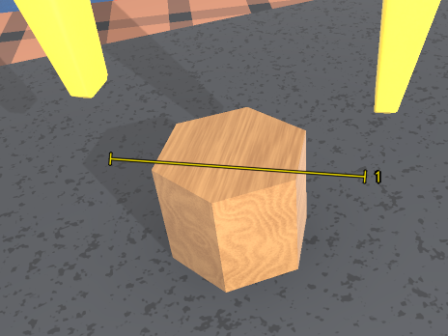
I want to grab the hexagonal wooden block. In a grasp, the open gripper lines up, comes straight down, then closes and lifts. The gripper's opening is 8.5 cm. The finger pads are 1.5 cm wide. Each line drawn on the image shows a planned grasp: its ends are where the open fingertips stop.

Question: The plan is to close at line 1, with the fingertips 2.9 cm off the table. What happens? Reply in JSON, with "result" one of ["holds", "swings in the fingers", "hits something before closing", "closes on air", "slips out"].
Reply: {"result": "holds"}
